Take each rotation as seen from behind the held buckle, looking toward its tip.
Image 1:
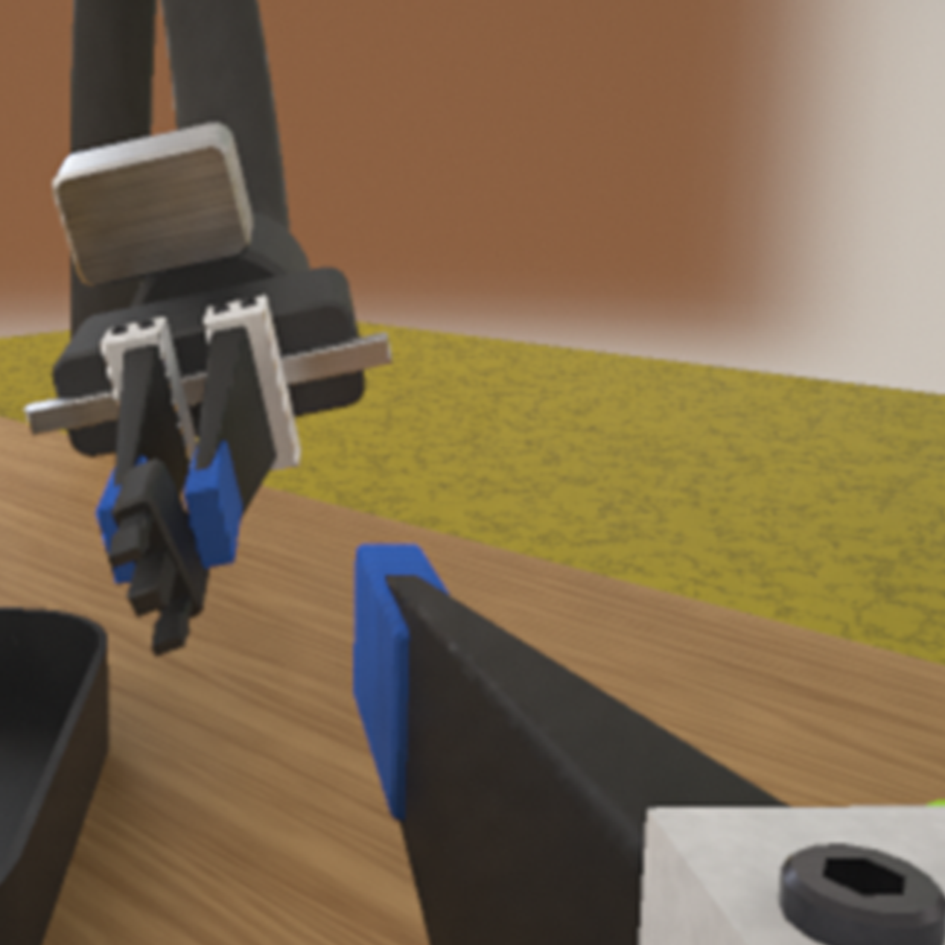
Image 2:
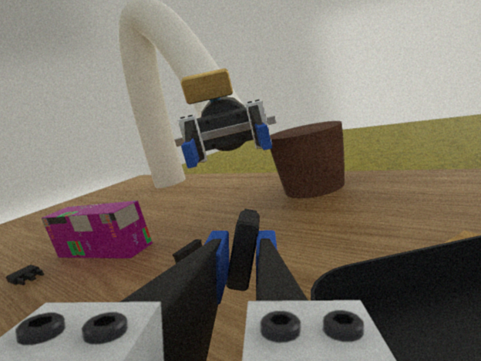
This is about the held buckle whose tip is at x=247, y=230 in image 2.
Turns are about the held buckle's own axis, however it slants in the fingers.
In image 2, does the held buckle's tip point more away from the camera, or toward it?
away
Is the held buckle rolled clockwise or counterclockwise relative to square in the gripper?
clockwise
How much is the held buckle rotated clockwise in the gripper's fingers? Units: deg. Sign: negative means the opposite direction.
10
